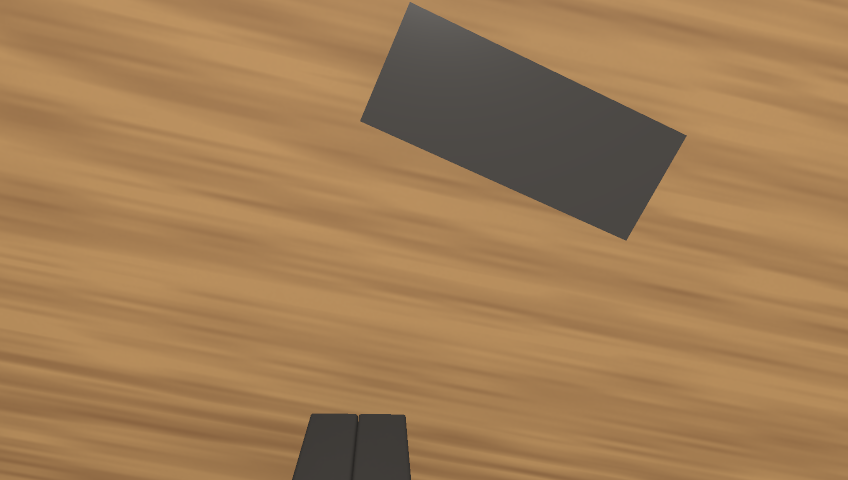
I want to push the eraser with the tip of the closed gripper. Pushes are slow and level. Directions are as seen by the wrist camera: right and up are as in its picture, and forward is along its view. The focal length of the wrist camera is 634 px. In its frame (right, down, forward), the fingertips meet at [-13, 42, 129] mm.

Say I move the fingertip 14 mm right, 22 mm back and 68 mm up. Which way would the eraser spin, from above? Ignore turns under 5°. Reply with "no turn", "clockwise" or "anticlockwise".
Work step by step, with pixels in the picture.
The push goes from [359, 448] to [432, 88].
In the picture, it goes mostly up.
The center of mass is at [519, 124].
The push's line passes left of the center of mass.
Pushing up, left of the center of mass, turns it clockwise.
Answer: clockwise

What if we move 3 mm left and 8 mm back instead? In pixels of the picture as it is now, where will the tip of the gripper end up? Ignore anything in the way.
[337, 462]
